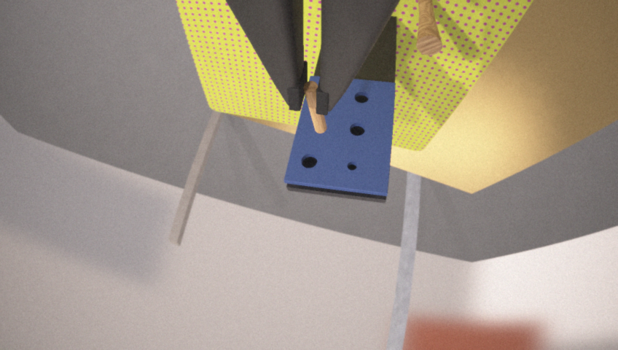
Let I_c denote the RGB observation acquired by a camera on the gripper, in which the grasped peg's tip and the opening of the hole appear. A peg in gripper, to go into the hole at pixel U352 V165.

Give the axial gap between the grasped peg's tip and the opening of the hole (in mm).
61

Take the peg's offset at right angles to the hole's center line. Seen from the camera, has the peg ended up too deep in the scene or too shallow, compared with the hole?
Too shallow

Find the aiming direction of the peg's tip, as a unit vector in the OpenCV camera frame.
[0.15, 0.38, 0.91]

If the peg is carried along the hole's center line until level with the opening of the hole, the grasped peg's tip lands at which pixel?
(328, 174)

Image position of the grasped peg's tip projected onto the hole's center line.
(351, 117)

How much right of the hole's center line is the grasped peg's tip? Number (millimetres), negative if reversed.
-18

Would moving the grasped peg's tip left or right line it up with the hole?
Right

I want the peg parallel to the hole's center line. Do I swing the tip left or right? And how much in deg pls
2° left

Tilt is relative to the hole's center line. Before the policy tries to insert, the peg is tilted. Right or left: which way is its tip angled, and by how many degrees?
Right, 2 degrees

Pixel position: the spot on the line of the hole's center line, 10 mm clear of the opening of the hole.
(352, 159)

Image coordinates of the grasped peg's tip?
(320, 128)

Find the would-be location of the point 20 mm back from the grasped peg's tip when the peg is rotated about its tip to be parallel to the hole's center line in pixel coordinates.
(316, 106)

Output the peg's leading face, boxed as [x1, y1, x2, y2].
[314, 122, 326, 133]

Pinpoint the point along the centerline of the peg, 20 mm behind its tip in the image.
(315, 107)

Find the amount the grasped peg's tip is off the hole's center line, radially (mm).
18
